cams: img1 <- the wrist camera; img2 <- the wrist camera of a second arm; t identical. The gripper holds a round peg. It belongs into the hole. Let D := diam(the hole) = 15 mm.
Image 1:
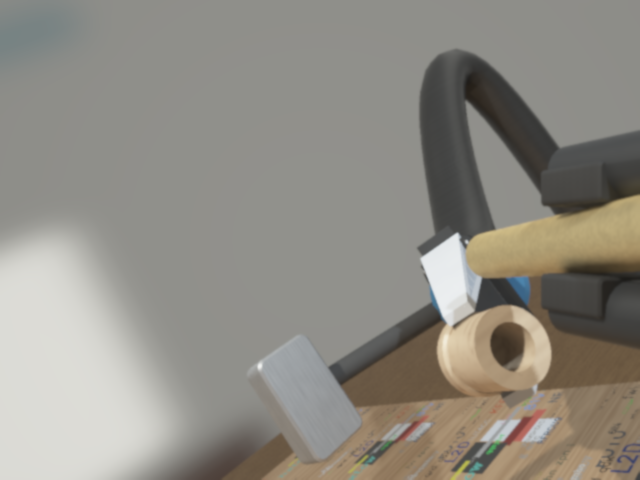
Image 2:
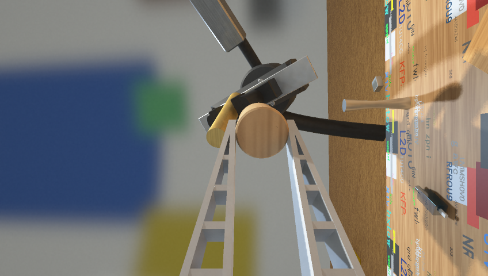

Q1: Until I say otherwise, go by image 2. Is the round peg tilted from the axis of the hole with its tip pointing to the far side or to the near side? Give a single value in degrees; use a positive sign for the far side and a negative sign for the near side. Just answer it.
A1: 10
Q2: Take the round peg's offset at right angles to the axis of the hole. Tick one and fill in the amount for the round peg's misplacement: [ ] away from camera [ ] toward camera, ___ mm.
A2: Away from camera, 10.8 mm
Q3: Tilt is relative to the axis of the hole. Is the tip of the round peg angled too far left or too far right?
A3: Too far left
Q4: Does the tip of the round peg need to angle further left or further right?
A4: Further right
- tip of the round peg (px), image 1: (487, 255)
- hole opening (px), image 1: (512, 346)
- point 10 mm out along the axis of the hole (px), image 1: (532, 342)
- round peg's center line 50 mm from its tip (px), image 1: (596, 240)
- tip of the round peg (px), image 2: (216, 138)
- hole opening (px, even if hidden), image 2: (258, 123)
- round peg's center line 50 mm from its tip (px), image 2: (230, 110)
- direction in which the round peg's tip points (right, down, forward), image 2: [-0.13, 0.45, -0.88]
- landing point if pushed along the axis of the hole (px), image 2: (216, 139)
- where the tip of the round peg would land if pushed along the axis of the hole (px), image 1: (482, 258)
